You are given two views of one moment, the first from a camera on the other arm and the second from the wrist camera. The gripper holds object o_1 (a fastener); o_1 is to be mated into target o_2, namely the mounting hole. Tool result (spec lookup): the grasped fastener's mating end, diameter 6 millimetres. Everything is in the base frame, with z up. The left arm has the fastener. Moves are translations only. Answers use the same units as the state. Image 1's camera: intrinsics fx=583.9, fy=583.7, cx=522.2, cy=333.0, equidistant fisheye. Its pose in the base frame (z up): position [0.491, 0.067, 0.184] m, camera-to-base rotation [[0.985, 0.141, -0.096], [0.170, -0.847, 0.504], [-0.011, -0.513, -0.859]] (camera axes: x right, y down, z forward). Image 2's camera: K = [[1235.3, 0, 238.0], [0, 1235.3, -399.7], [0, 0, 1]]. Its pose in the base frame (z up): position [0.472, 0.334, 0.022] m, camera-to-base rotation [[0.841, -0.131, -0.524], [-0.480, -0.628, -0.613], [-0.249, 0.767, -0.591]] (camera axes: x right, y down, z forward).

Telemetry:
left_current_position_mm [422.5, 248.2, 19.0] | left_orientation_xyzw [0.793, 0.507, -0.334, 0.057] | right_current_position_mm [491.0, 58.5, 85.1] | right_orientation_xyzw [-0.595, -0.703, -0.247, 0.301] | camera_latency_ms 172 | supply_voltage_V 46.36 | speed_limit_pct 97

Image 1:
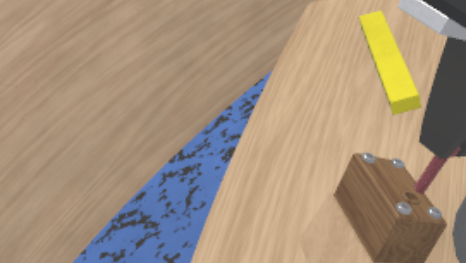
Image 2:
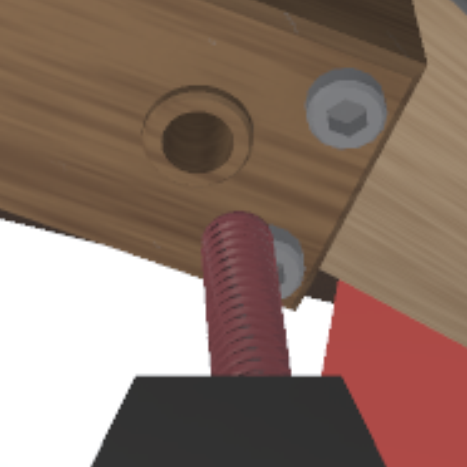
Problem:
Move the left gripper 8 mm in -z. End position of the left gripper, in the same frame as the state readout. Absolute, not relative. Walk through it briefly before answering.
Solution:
Now at [422.5, 248.2, 19.0]
Move by [0.0, 0.0, -8.0]
x: 422.5 + 0.0 = 422.5
y: 248.2 + 0.0 = 248.2
z: 19.0 - 8.0 = 11.0
Answer: [422.5, 248.2, 11.0]
